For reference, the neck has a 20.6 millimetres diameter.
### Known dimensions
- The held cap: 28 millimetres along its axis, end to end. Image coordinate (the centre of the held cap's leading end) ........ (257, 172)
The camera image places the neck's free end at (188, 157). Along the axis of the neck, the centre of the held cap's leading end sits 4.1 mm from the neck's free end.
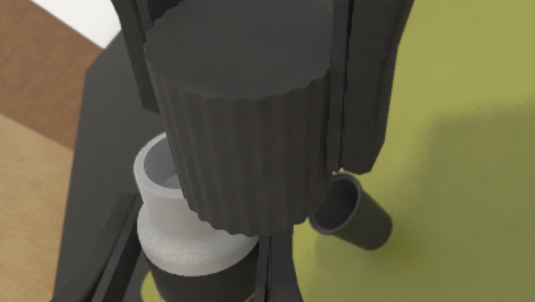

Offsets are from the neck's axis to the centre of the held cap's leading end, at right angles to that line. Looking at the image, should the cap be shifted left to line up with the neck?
Yes

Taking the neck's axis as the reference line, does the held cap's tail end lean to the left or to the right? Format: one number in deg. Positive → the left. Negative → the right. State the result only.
0

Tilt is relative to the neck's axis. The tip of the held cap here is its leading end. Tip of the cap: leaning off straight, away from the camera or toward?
Away

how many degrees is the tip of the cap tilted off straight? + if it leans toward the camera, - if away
-6°

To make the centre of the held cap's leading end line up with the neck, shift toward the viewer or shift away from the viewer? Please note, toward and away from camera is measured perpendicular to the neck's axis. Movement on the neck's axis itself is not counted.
away

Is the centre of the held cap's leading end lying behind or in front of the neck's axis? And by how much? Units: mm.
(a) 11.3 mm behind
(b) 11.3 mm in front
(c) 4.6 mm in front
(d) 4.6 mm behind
b
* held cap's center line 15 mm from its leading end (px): (252, 107)
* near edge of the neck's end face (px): (191, 194)
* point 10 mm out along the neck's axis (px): (179, 116)
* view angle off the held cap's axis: 40 deg
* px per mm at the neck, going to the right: 5.3
